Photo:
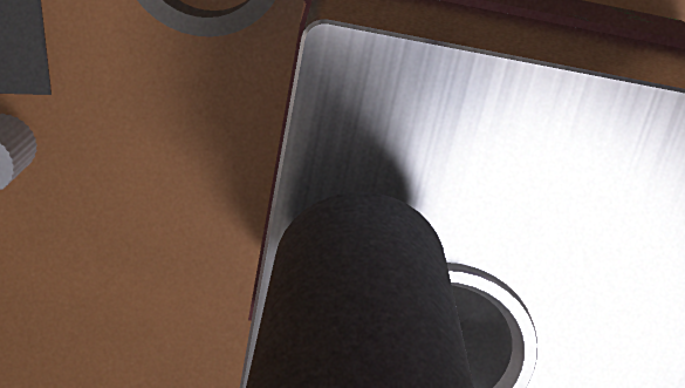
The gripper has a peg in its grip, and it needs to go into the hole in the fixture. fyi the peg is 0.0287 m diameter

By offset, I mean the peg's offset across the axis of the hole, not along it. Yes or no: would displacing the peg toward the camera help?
No
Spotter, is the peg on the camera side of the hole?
Yes
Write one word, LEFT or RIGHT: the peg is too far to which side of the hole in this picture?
LEFT
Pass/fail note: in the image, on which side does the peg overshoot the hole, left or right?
Left
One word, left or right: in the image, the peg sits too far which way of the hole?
left
